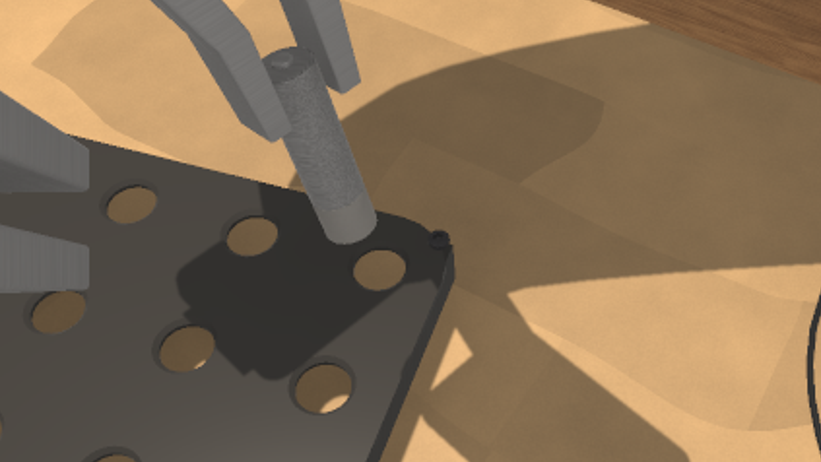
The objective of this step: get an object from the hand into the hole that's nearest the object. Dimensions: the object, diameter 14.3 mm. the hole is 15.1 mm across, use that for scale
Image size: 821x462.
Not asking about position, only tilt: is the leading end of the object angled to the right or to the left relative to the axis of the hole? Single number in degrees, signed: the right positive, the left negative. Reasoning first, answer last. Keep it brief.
Leading end at [351, 225]
50 mm back along its center line: [283, 64]
If it were straight, that would be at [317, 80]
The difference has a component of 31.0 px to the left
At about 4.61 px/mm, that's 31.0 / 4.61 = 6.7 mm
Its top leans asin(6.7 / 50) = 8° that way, so its leading end points to the right
Answer: 8

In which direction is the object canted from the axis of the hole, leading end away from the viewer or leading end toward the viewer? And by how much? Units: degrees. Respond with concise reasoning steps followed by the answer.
Leading end at [351, 225]
50 mm back along its center line: [283, 64]
If it were straight, that would be at [317, 80]
The difference has a component of 26.1 px away from the viewer
At about 3.12 px/mm, that's 26.1 / 3.12 = 8.4 mm
Its top leans asin(8.4 / 50) = 10° that way, so its leading end points toward the viewer
Answer: Toward, 10°

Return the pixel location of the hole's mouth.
[378, 265]

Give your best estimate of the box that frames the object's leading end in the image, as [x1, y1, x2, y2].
[325, 207, 377, 245]

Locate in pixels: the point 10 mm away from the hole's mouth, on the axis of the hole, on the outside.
[374, 244]

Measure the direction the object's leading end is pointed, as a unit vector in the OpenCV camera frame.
[0.19, 0.61, 0.77]

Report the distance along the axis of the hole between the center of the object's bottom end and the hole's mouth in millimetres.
19.1 mm

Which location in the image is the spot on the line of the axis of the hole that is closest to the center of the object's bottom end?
[370, 223]

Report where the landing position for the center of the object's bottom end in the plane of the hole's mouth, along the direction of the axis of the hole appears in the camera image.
[361, 268]
